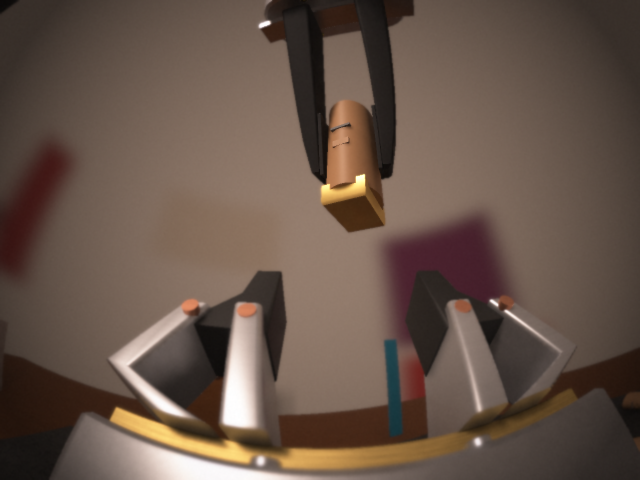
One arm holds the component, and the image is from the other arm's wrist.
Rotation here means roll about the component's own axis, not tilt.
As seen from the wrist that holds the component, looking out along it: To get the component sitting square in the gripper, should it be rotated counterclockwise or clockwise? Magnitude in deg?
12 degrees counterclockwise
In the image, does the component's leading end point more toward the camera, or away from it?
toward
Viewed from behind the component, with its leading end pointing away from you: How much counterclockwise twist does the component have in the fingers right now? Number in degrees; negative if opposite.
-12
